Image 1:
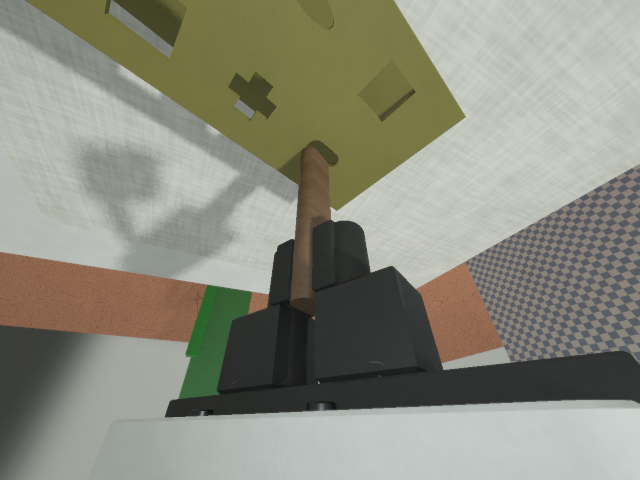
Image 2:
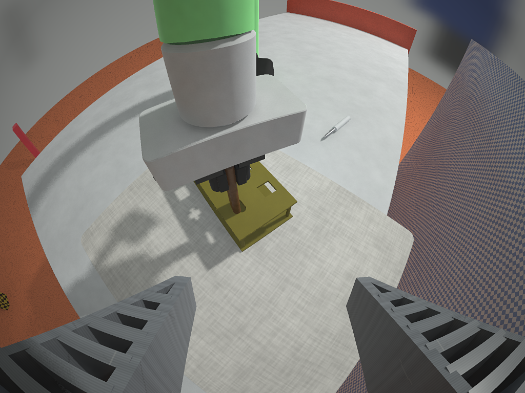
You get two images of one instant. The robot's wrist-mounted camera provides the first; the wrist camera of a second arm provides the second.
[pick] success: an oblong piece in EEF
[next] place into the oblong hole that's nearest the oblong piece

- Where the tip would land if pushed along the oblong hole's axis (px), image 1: [314, 160]
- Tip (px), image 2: [235, 207]
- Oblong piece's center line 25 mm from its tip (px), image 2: [233, 196]
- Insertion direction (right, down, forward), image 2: [-0.01, 0.52, 0.86]
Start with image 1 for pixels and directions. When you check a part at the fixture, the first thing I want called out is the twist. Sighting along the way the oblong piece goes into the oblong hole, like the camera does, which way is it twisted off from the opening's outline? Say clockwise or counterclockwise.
clockwise
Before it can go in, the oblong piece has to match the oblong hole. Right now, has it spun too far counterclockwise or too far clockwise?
clockwise
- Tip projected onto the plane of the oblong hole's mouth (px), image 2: [235, 207]
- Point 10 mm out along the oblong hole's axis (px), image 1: [322, 166]
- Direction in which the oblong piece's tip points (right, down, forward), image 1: [0.00, -0.77, 0.63]
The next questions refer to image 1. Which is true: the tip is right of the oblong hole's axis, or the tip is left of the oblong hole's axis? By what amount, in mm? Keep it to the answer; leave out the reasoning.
4 mm left
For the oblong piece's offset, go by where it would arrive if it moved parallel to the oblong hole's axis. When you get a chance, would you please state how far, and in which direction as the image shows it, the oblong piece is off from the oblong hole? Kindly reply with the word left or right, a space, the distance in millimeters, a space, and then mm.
left 4 mm
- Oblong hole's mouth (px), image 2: [239, 205]
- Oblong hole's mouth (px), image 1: [322, 155]
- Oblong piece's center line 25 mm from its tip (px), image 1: [314, 191]
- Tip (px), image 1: [314, 160]
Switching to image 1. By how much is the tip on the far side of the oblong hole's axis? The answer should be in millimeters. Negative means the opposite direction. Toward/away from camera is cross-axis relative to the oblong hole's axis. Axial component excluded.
3
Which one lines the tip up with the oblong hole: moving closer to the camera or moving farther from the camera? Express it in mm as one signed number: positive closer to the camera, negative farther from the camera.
3
